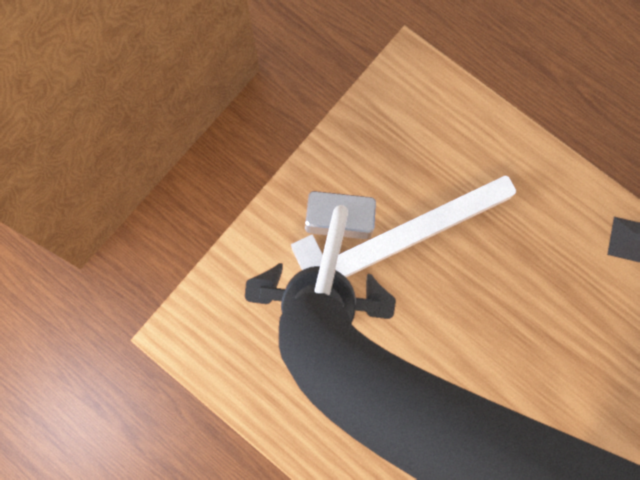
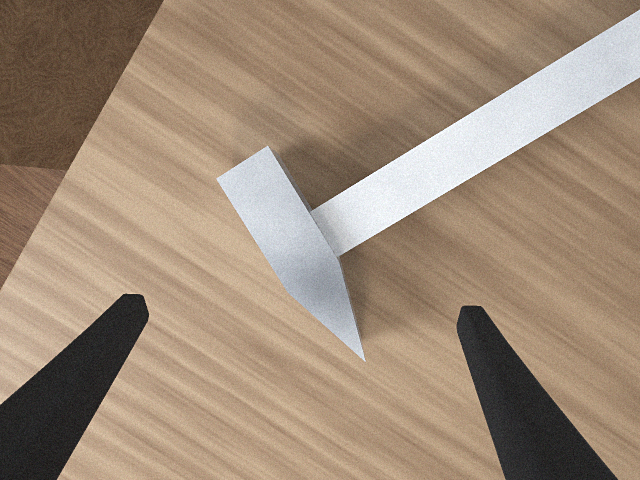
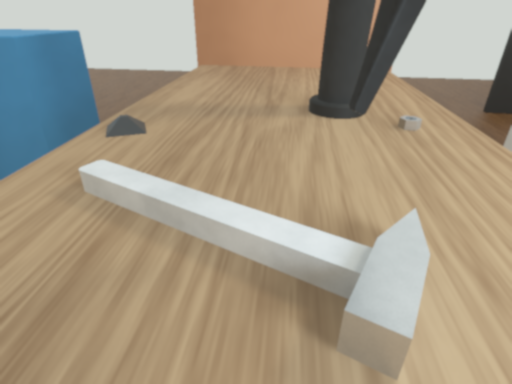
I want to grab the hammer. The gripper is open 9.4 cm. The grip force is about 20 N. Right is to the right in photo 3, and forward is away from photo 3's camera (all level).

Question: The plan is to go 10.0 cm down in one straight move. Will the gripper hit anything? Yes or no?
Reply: Yes
